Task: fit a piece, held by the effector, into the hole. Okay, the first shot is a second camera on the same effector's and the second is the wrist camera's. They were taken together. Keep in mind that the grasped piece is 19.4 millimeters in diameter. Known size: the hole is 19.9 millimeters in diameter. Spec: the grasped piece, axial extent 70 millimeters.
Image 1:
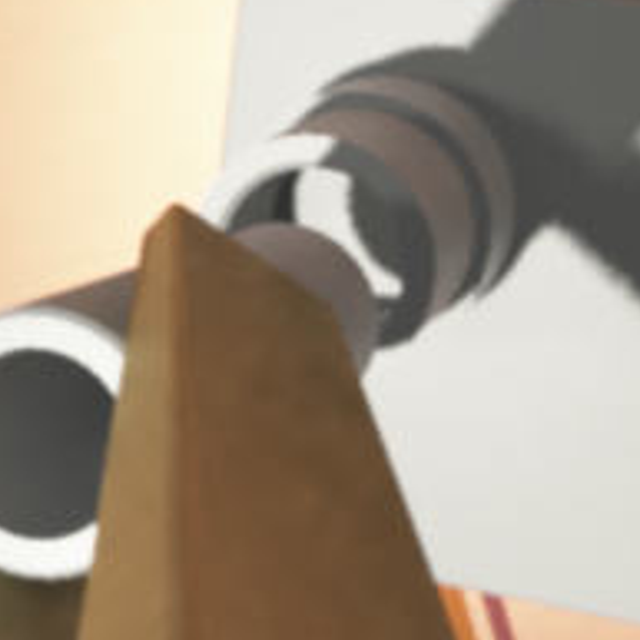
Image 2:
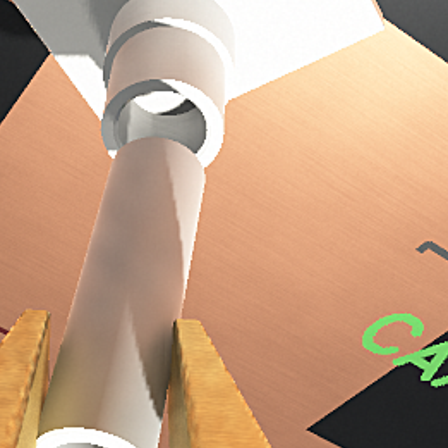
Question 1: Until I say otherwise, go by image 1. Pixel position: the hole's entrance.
(310, 262)
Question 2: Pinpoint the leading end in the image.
(282, 321)
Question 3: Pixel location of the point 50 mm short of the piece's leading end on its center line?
(125, 400)
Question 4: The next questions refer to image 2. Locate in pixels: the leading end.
(157, 174)
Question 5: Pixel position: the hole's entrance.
(161, 131)
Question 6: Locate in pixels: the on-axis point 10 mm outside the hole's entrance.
(158, 159)
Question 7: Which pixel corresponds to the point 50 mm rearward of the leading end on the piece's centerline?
(113, 366)
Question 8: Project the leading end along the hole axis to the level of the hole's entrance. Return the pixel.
(164, 120)
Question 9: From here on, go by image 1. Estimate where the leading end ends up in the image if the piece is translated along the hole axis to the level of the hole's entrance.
(329, 283)
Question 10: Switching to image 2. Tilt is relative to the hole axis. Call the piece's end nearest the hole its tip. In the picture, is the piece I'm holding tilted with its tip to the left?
No
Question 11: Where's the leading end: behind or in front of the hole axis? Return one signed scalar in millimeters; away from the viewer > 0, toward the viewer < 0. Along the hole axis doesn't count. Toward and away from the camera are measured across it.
-3.0
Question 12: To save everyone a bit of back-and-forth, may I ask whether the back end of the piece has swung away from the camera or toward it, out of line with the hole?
Away
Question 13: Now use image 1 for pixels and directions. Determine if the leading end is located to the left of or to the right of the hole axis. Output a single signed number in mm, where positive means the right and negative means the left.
+2.1
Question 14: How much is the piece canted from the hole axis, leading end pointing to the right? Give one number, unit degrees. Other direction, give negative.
-0.7
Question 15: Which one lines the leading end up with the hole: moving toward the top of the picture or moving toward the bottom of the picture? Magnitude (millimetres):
Up, 2.2 mm
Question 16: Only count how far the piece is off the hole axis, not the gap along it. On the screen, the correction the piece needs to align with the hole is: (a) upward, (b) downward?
(a) upward
